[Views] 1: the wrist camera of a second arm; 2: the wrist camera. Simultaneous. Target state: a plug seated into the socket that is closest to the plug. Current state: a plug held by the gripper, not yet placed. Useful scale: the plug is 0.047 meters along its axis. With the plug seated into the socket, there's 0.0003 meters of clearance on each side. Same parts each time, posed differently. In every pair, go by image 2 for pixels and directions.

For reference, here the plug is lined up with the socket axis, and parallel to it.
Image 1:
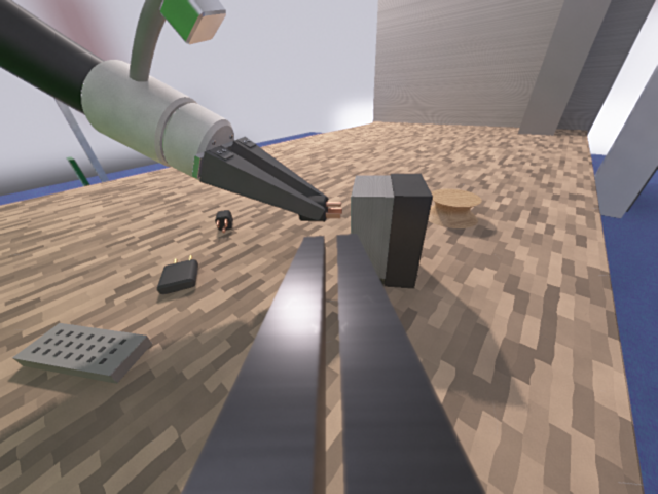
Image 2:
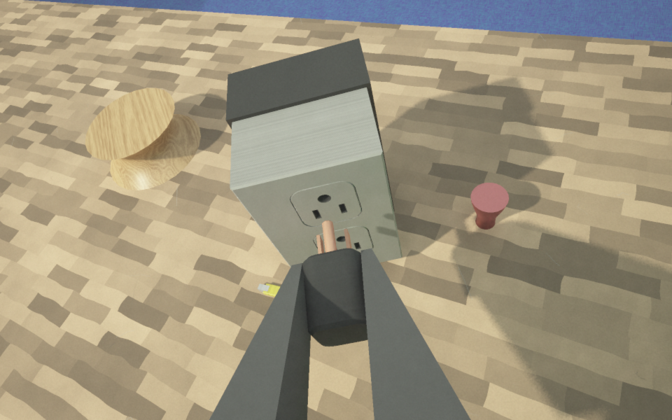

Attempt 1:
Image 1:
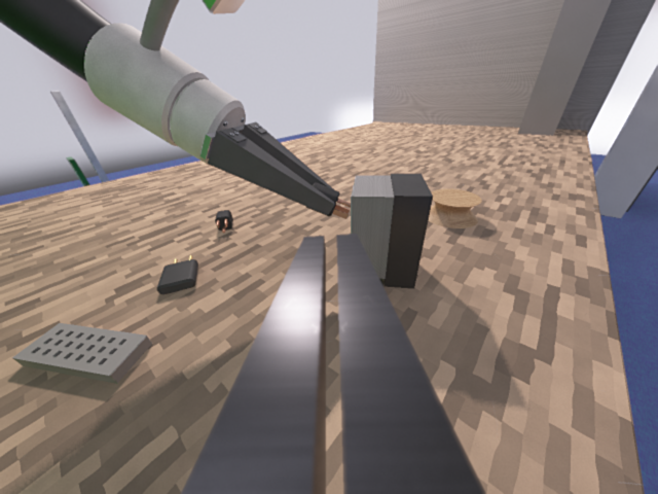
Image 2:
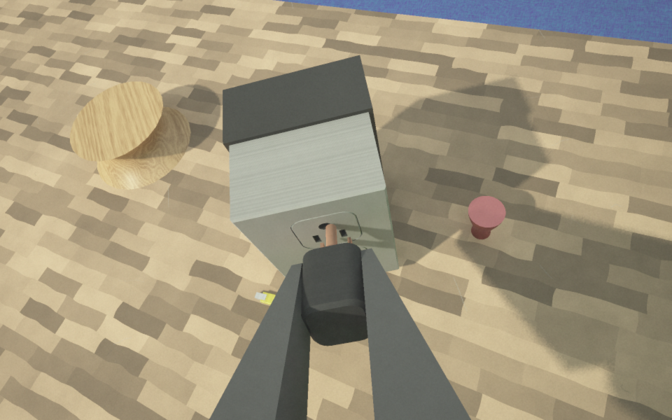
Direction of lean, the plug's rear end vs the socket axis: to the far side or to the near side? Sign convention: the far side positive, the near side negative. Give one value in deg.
-21

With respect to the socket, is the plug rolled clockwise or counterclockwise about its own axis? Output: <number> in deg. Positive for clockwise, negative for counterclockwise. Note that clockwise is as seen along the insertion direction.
-1

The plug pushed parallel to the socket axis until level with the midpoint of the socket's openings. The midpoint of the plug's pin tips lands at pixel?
(333, 230)

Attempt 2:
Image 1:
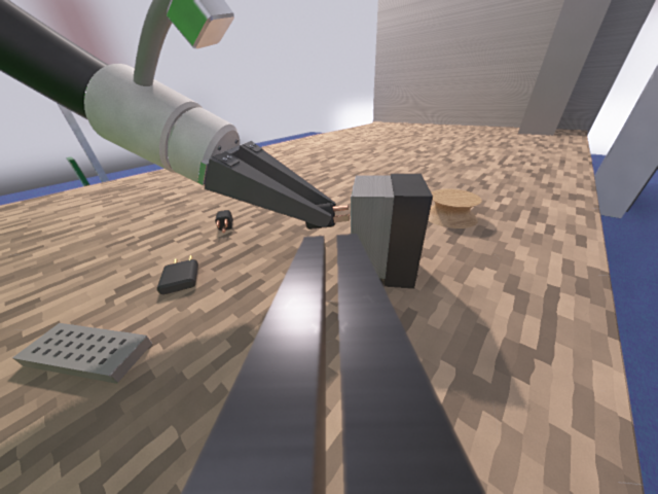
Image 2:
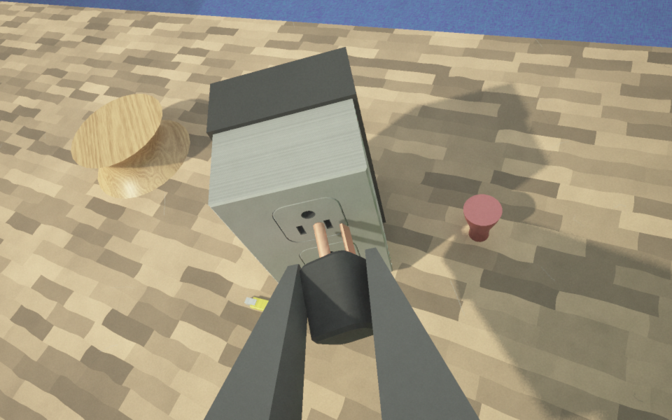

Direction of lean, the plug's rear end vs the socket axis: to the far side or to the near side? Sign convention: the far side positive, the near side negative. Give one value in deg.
+6

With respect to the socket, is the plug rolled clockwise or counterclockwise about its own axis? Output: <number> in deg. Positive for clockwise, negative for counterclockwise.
-21

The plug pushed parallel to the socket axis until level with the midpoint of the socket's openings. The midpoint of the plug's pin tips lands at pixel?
(325, 220)

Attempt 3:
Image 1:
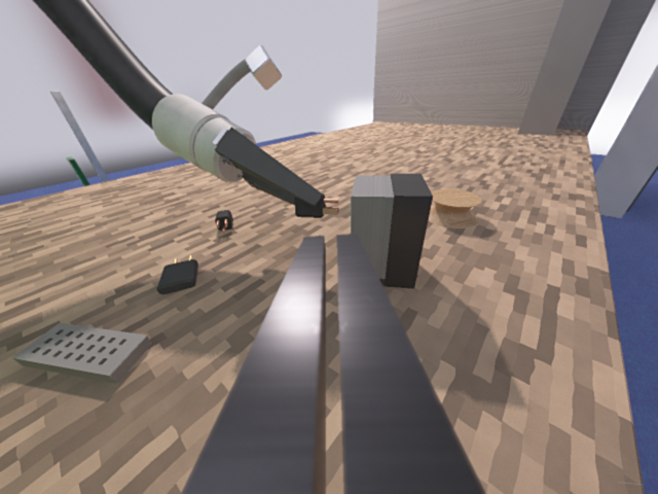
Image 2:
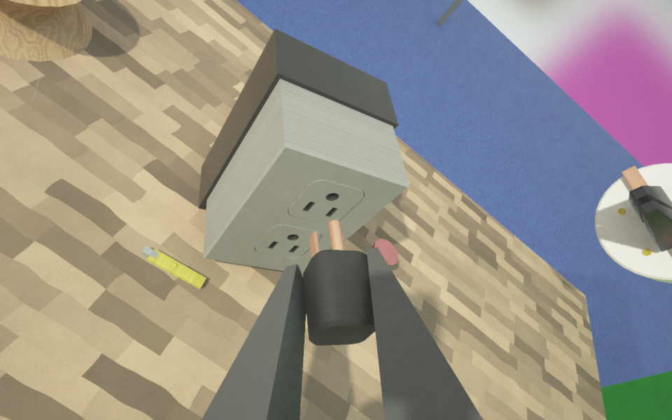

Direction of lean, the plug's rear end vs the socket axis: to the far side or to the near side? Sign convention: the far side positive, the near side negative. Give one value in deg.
0

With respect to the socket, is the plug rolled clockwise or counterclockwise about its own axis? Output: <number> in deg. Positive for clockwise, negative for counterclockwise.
-15

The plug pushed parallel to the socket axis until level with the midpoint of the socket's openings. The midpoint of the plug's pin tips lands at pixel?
(326, 199)

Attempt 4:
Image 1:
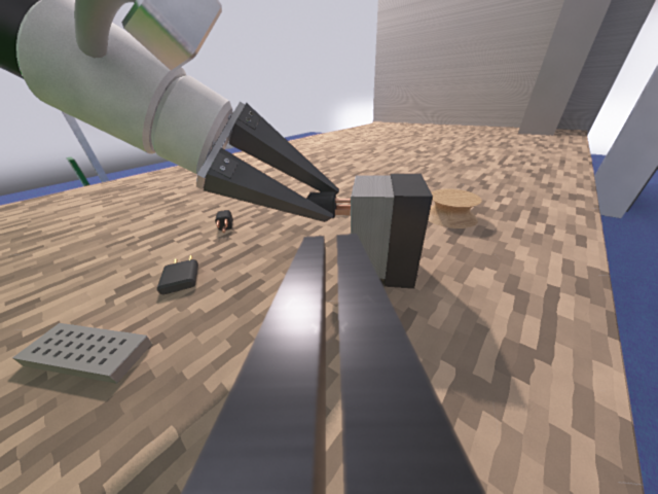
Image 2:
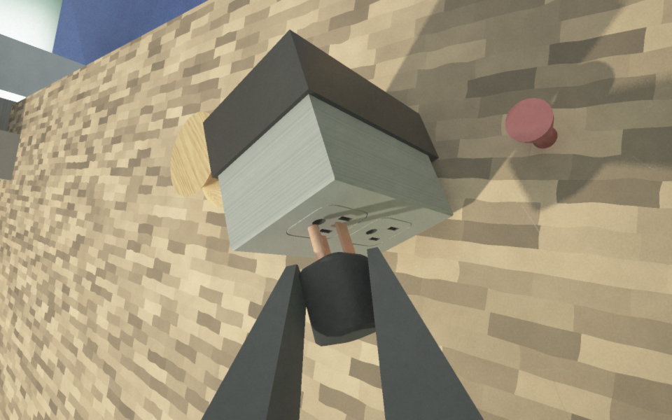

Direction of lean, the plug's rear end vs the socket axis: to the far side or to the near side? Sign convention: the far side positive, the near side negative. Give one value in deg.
0

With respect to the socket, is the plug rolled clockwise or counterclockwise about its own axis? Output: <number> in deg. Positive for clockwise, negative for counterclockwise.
0

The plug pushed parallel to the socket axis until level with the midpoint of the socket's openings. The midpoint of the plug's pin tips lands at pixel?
(320, 222)
